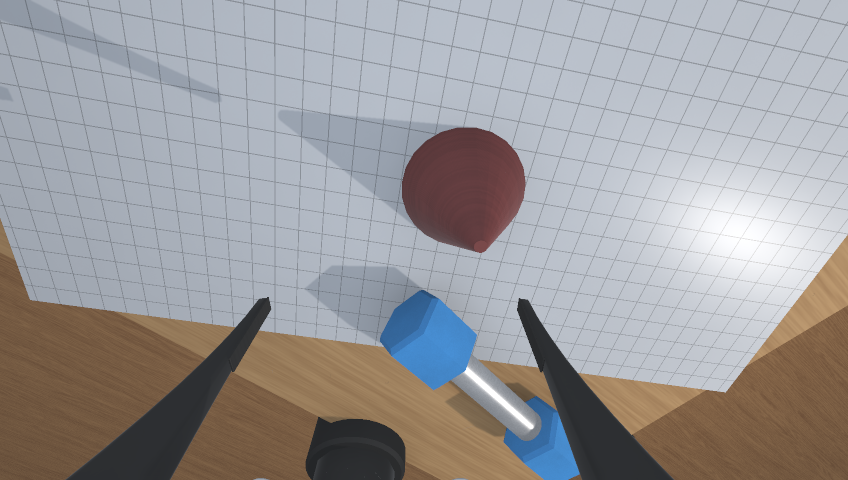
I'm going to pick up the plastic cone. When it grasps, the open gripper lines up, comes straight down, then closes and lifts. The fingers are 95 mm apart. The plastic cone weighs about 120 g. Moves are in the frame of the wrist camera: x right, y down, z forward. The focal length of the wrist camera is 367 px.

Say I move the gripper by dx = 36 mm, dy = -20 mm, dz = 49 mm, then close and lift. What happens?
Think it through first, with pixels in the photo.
Open fingertips: [380, 248] and [564, 249]
Their height above the table: 55 mm
Way in: clear.
The fingers overlap it by 7 mm from their tips.
They meet a corner or a slope.
That's too steep for friction to hold.
Answer: It slips out as the fingers close.

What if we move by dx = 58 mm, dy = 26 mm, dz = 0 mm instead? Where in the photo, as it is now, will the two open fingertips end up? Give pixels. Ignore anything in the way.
[421, 369] and [667, 370]

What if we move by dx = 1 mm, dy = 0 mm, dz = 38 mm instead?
[305, 289] and [500, 290]
